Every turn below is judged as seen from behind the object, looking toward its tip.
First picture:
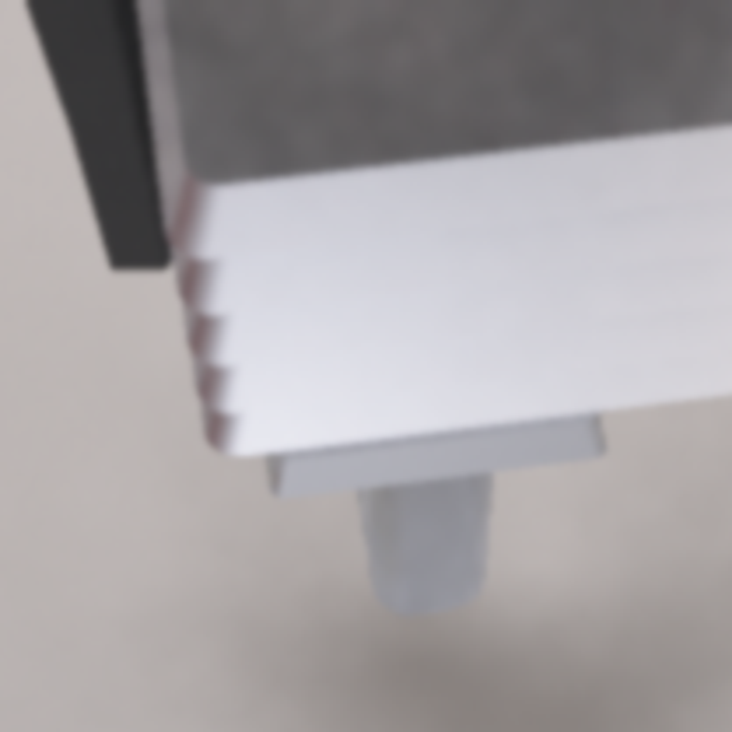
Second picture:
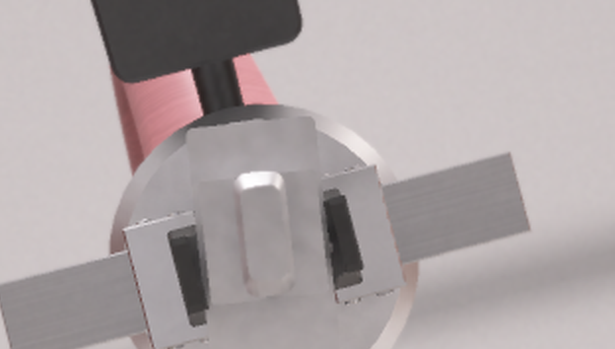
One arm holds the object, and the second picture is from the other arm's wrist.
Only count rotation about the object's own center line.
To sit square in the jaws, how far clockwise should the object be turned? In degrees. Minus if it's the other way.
8
